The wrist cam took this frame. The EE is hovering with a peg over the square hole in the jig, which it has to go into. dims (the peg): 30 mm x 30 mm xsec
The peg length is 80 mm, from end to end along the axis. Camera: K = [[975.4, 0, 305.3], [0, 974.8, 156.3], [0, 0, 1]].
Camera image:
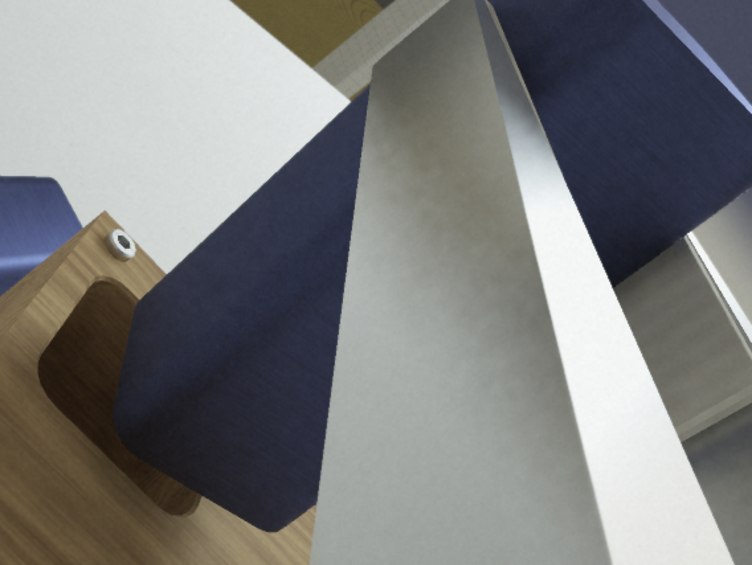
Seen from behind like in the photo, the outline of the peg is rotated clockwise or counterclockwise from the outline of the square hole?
counterclockwise

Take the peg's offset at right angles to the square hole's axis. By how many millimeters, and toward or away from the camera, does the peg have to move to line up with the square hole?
2 mm away from the camera.

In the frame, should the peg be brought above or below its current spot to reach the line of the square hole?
Above

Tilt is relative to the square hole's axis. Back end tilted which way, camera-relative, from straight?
Toward the camera.

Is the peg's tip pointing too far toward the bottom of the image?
Yes

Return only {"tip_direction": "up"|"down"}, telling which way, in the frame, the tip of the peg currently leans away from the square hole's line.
{"tip_direction": "down"}

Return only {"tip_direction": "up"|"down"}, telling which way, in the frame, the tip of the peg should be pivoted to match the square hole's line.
{"tip_direction": "up"}
